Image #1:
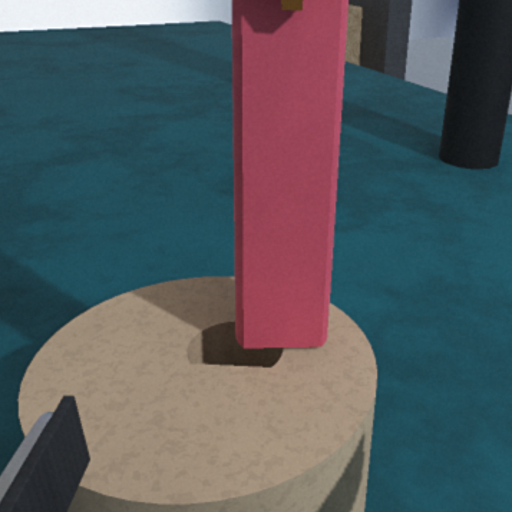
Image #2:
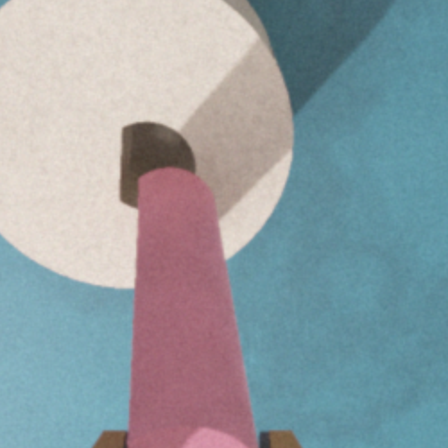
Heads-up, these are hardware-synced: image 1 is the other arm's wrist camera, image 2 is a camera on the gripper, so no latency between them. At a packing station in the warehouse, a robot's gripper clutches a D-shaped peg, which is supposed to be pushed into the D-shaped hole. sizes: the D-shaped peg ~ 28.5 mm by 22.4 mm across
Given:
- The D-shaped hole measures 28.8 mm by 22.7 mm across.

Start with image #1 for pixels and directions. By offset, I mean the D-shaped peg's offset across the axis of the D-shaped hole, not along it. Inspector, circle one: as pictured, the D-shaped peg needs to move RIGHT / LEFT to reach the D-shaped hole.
Left

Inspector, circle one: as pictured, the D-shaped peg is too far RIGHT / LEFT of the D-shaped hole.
Right

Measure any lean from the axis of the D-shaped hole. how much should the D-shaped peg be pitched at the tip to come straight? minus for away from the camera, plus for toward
-4°

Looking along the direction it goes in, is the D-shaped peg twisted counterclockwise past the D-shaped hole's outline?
Yes.

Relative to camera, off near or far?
Far

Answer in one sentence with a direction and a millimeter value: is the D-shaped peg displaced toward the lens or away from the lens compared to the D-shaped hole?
It is displaced 5.4 mm away from the lens.
